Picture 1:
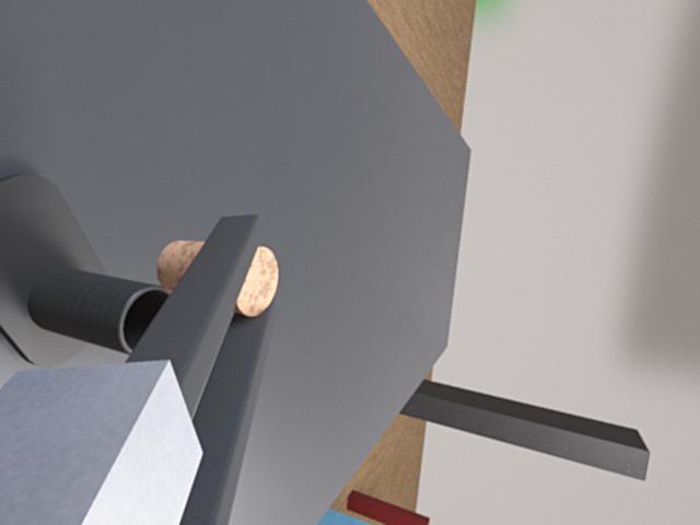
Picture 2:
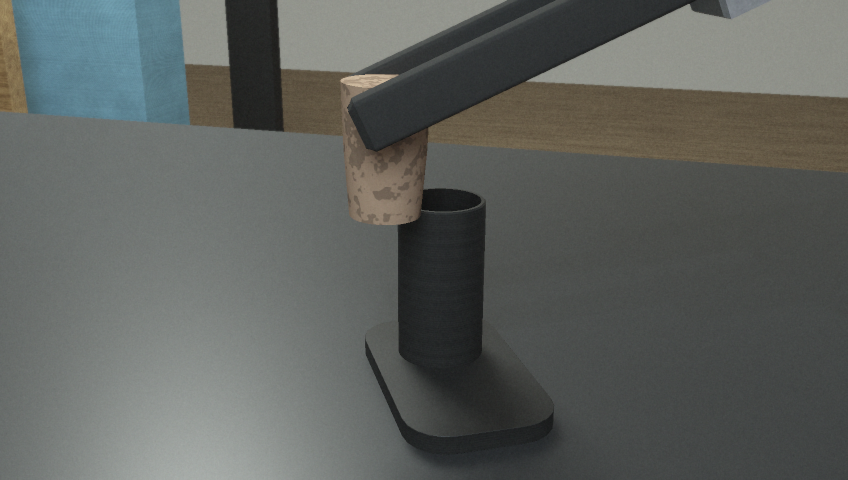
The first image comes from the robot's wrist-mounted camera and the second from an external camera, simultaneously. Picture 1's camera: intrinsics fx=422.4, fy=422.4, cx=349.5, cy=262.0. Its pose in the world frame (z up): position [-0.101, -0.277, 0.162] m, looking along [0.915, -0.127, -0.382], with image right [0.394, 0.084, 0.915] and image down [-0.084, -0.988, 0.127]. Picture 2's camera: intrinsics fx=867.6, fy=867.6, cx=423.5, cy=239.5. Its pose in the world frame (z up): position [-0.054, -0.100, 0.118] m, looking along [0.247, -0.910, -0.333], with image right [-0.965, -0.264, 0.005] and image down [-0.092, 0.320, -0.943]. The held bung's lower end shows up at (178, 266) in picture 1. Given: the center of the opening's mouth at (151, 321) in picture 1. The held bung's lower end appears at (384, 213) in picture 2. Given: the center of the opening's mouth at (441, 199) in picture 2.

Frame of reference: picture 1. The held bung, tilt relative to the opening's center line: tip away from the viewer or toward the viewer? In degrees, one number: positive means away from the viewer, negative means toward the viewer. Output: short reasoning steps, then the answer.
If it were straight, the held bung would be seen about 46° from end-on
It's seen about 45° from end-on
Its tail end leans 46 - 45 = 1° toward the viewer, so its tip points away from the viewer
Answer: 1
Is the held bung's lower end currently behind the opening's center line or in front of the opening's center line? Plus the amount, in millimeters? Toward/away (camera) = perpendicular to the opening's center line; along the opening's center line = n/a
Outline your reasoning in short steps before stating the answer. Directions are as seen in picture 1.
Picture 1: tip at (178, 266), opening at (151, 321)
Picture 2: tip at (384, 213), opening at (441, 199)
Let g be the gap along the axis, d the offset away from picture 1's camera, and s the offset downward in picture 1
s ≈ -19.9 mm
In picture 1 it looks 2.4 mm out along the axis: 0.7 g + 0.71 d + 0.06 s = 2.4
In picture 2 it looks -14.5 mm across the axis (right is positive): -0.85 d + 0.53 s = -14.5
Solving: g = 0.4 mm, d = 4.7 mm
Answer: 4.7 mm behind
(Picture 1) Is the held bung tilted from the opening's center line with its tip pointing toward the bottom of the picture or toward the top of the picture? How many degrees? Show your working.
Tip at (178, 266)
30 mm back along its center line: (247, 279)
If it were straight, that would be at (249, 278)
The difference has a component of 1.1 px toward the bottom of the picture
At about 3.11 px/mm, that's 1.1 / 3.11 = 0.4 mm
Its tail end leans asin(0.4 / 30) = 1° that way, so its tip points toward the top of the picture
Answer: 1° up
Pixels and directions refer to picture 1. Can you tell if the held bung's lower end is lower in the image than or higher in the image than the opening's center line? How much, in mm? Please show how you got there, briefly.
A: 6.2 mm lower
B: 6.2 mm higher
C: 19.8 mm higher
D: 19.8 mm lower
Tip at (178, 266), opening at (151, 321)
Gap along the axis ≈ 0.3 mm
Pushed straight in, it lands at (177, 266)
Its miss has a component of 59.1 px toward the top of the picture
Scale that way ≈ 2.98 px/mm
Offset = 59.1 / 2.98 = 19.8 mm
Answer: C
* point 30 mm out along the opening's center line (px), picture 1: (223, 339)
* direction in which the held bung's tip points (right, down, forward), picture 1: [-0.91, -0.14, 0.40]
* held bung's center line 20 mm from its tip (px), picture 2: (385, 137)
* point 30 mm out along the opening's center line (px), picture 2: (443, 89)
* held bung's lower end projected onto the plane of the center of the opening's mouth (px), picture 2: (384, 215)
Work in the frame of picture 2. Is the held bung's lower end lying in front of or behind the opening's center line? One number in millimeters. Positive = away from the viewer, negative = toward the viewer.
-13.9
